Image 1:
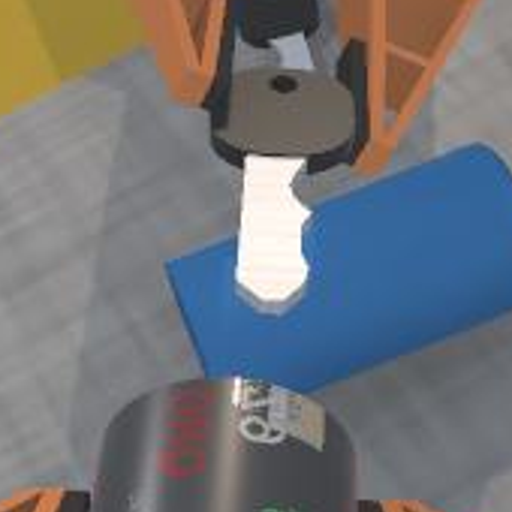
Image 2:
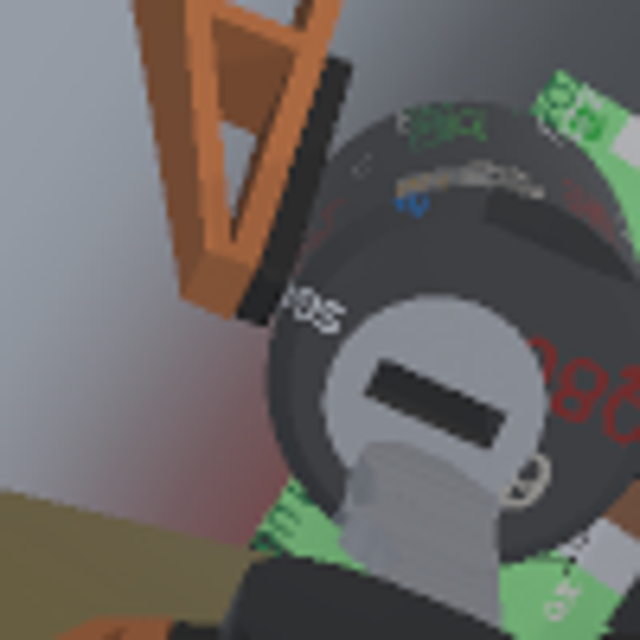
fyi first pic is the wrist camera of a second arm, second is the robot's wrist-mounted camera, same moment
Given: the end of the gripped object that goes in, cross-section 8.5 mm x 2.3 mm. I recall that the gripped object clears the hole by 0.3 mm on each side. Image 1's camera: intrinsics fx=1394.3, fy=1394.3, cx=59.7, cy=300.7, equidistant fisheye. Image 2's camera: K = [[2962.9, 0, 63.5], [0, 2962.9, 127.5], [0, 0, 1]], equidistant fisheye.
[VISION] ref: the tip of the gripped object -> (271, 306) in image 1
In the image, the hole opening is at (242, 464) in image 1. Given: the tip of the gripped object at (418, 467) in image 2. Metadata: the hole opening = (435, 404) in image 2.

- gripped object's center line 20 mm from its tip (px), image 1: (278, 193)
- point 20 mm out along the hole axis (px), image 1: (253, 327)
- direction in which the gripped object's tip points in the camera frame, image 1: [-0.15, 0.70, -0.70]
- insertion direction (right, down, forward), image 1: [-0.15, 0.70, -0.70]
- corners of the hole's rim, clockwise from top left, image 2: (381, 356), (508, 413), (489, 451), (362, 395)
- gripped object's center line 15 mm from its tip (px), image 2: (416, 553)
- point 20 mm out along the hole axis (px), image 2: (435, 500)
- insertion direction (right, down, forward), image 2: [0.12, -0.19, 0.97]
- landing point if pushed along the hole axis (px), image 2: (419, 367)
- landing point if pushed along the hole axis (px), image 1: (262, 454)
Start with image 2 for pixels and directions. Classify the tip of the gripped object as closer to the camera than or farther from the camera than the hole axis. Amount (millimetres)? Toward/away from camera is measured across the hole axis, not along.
2.5 mm closer
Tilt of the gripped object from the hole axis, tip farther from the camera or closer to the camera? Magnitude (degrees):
0°
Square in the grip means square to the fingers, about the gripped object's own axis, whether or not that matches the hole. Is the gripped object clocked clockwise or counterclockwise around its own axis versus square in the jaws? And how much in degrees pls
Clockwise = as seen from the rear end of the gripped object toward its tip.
22° clockwise
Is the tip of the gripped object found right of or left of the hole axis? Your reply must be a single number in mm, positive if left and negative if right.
1.1
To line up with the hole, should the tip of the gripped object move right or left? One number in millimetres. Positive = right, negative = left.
1.1
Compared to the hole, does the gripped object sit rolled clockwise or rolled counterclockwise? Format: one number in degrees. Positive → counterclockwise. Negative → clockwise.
1
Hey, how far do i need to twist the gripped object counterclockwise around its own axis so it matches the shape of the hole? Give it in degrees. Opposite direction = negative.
-1
